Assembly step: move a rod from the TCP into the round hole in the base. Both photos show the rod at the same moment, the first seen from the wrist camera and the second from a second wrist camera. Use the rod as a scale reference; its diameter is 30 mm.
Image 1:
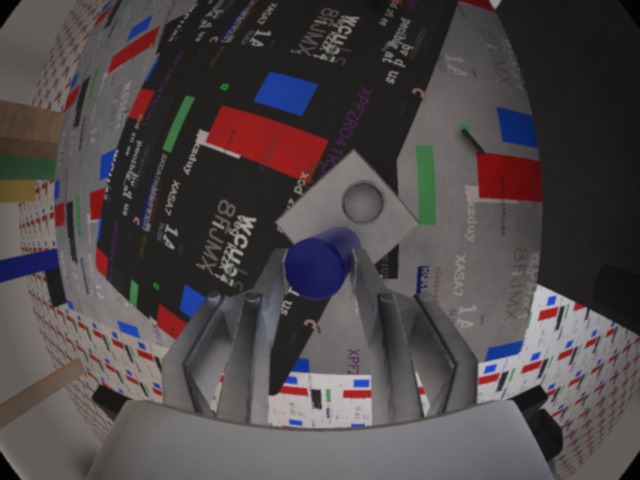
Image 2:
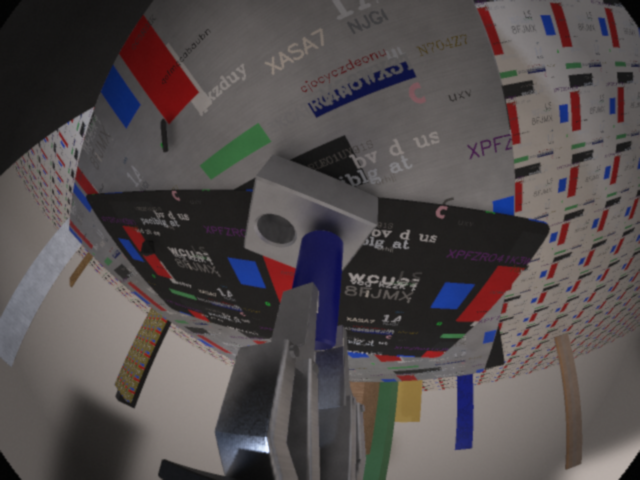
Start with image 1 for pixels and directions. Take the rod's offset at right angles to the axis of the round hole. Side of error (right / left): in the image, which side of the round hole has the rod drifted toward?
Left
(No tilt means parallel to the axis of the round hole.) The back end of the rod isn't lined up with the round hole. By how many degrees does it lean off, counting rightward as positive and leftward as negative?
-8°
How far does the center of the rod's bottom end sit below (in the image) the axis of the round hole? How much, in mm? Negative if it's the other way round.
33.1
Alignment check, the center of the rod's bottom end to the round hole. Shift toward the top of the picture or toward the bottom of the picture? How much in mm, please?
up, 33.1 mm
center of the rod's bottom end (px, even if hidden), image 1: [341, 246]
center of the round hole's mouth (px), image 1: [364, 202]
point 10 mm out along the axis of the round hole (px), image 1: [365, 201]
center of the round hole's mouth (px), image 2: [274, 231]
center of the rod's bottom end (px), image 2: [322, 242]
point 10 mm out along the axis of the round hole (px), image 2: [270, 240]
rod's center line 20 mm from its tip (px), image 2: [319, 266]
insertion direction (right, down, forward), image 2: [0.19, -0.70, 0.69]
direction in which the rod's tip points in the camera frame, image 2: [0.11, -0.79, 0.60]
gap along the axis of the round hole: 4.9 mm
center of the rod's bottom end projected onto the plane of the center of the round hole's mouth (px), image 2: [323, 237]
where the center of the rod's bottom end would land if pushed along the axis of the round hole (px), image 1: [341, 245]
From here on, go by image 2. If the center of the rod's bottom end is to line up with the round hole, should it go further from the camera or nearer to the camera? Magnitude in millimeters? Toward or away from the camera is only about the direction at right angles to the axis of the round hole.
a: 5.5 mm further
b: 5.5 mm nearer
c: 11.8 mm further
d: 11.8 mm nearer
c
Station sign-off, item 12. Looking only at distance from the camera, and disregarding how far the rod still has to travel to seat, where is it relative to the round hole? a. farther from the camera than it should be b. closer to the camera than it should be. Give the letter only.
b
